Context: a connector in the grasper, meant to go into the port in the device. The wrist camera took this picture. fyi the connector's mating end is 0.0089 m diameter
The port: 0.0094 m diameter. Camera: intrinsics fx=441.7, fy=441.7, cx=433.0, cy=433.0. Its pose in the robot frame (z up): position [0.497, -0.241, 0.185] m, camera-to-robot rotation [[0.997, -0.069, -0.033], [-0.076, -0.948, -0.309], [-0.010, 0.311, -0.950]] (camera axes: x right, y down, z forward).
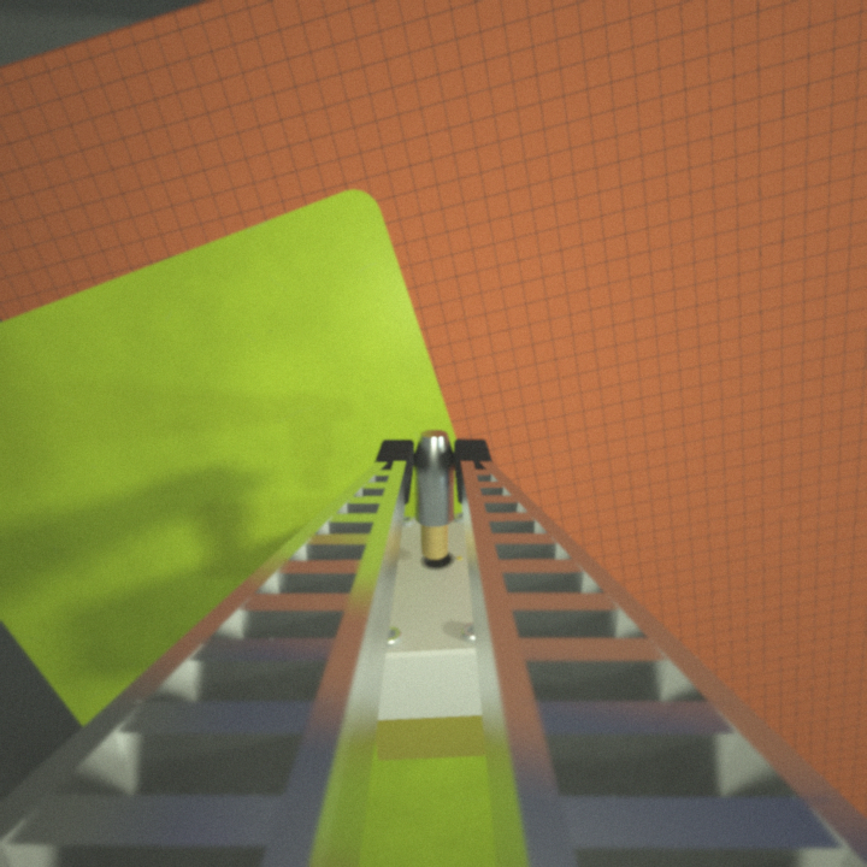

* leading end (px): (434, 554)
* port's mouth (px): (437, 559)
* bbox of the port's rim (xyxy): [423, 552, 451, 568]
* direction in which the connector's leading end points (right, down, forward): [0.00, 0.95, 0.31]
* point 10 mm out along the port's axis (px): (435, 534)
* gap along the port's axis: 4.0 mm
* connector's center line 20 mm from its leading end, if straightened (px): (429, 500)
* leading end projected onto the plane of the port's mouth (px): (435, 565)

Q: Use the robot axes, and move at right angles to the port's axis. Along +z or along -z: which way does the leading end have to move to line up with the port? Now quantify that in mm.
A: 2.8 mm -z

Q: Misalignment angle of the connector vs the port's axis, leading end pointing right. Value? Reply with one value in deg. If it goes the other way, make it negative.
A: -4

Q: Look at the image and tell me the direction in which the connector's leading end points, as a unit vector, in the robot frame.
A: [-0.07, -1.00, 0.00]

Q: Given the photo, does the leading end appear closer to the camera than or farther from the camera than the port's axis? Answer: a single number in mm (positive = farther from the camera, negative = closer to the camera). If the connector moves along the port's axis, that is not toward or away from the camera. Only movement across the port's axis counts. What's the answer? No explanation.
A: -2.8

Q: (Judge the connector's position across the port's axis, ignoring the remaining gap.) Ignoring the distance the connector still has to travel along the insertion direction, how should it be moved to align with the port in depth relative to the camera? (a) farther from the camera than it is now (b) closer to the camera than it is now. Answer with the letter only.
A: a
